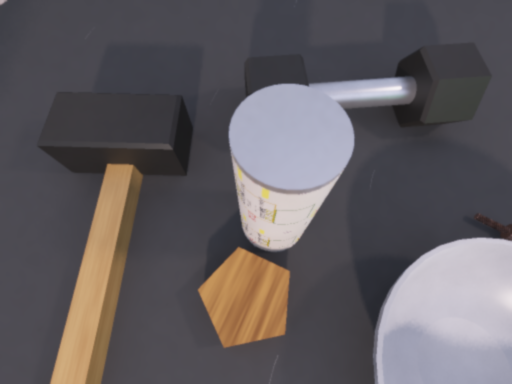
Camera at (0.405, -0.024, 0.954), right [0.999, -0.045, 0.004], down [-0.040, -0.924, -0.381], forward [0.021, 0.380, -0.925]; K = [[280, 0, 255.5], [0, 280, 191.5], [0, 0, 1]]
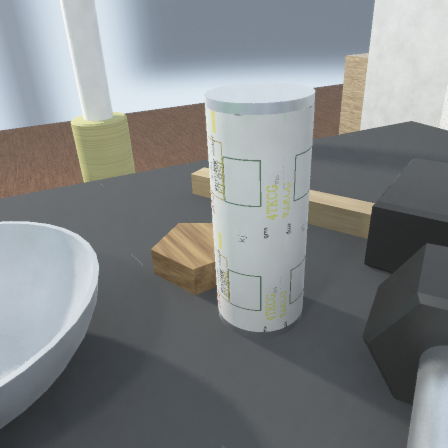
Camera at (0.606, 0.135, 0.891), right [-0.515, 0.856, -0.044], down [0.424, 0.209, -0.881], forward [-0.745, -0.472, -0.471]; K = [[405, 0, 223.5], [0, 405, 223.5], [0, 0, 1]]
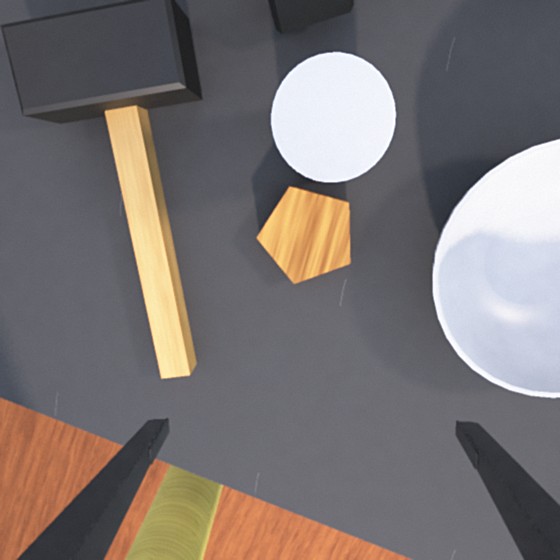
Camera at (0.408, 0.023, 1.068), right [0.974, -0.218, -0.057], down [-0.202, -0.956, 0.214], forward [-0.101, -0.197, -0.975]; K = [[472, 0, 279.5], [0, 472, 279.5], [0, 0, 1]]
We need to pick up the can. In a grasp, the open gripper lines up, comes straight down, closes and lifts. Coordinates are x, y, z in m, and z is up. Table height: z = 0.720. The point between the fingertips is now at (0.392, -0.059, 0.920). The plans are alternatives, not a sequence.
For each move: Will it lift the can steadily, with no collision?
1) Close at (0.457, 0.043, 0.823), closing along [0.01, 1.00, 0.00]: No
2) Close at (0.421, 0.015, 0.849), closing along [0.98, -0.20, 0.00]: No
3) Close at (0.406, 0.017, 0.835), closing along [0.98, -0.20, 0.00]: No
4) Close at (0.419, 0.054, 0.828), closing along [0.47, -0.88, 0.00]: Yes
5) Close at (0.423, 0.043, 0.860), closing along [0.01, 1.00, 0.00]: No
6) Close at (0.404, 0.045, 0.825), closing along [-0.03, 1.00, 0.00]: No
